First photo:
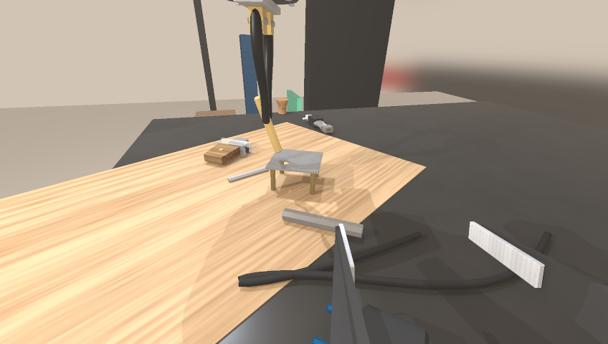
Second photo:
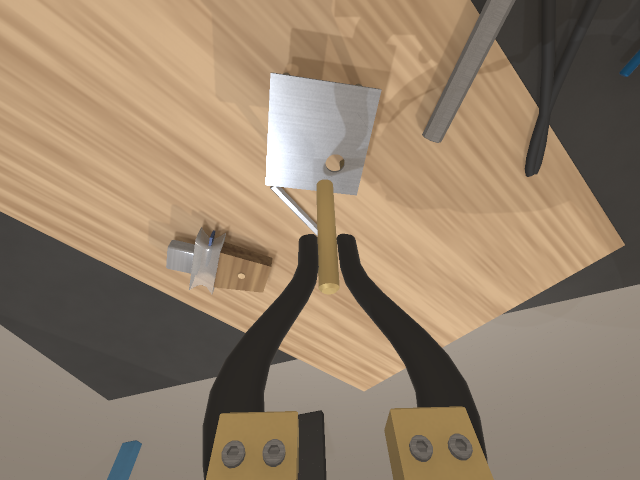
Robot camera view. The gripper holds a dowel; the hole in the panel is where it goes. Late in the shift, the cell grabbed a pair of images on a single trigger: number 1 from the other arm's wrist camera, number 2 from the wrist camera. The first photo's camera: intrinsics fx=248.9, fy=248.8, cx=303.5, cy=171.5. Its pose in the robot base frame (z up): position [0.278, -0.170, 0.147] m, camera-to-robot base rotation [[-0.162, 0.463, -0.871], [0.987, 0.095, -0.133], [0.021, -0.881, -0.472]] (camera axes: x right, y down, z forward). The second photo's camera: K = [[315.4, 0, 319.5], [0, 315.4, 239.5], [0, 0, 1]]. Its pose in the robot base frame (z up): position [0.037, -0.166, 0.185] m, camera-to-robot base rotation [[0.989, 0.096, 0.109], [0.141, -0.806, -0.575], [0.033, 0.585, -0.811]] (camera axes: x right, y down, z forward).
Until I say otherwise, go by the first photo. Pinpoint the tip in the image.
(278, 151)

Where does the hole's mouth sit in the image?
(284, 162)

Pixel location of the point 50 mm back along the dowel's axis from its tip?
(260, 103)

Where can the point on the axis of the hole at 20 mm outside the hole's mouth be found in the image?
(284, 143)

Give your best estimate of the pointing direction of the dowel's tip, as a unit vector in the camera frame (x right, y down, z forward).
[0.30, 0.85, 0.44]

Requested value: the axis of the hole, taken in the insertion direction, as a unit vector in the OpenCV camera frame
[-0.02, 0.88, 0.47]

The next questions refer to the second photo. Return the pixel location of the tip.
(324, 183)

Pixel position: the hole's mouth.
(335, 163)

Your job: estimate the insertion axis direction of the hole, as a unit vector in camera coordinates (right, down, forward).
[-0.03, -0.58, 0.81]

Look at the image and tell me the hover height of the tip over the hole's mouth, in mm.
9.1 mm

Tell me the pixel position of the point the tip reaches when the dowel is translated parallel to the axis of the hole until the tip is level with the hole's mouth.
(323, 175)

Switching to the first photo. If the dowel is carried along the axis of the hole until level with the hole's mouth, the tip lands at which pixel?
(279, 159)

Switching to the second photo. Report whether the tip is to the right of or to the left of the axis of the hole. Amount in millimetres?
left, 6.4 mm

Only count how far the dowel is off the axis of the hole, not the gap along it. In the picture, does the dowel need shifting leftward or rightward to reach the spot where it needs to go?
It needs shifting rightward.

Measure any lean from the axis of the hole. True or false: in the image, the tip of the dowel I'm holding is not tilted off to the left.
True

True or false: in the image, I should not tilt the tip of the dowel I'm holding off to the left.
False

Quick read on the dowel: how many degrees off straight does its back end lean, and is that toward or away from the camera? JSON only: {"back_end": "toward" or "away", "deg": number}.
{"back_end": "away", "deg": 18}

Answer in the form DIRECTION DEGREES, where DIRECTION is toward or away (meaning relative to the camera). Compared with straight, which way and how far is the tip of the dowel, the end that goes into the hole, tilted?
toward 18

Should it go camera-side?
Yes.

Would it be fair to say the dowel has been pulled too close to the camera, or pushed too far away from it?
pushed
